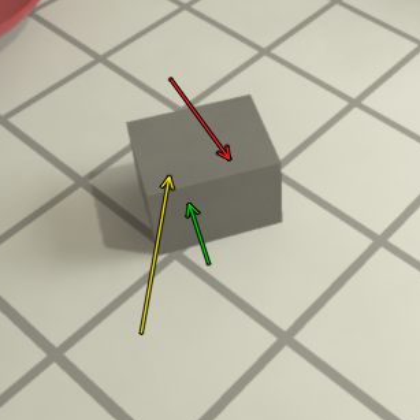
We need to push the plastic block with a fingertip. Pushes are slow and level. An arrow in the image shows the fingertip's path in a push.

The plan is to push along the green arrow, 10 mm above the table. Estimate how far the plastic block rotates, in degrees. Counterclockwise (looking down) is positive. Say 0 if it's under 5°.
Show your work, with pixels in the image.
The push goes from (208, 263) to (189, 204).
In the image, it goes mostly up.
The center of mass is at (205, 173). Projected to the push's height, it's at (207, 186).
The push's line passes left of the center of mass.
Pushing up, left of the center of mass, turns it clockwise.
Answer: -27
